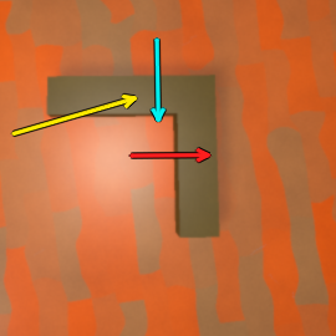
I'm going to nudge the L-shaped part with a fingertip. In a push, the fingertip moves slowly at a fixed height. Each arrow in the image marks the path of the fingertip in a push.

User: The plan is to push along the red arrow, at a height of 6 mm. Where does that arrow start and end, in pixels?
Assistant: From [131, 155] to [208, 155]

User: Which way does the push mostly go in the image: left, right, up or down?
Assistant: right

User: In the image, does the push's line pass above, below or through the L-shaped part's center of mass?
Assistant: Below it

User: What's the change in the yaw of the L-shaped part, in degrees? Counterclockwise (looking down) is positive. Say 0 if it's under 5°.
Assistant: 16
